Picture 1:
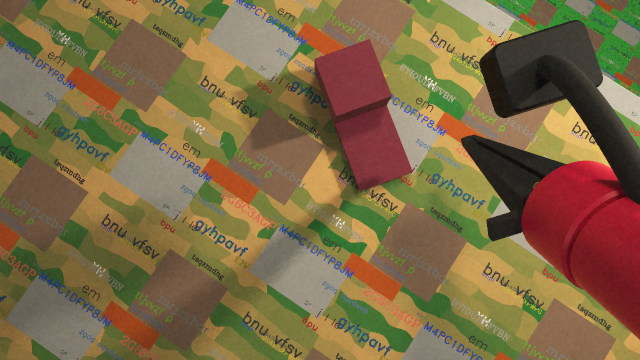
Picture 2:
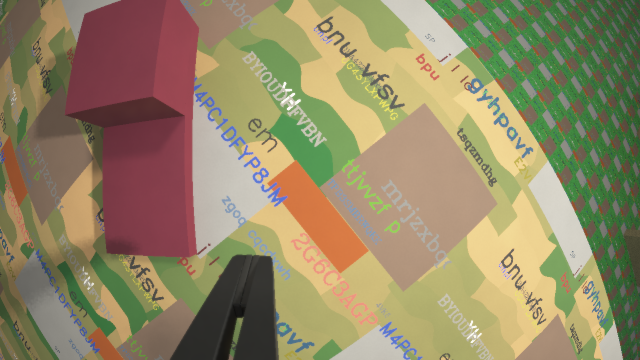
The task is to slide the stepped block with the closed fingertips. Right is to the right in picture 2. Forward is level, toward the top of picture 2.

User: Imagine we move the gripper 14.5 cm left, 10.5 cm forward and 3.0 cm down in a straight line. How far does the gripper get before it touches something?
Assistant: About 9.0 cm
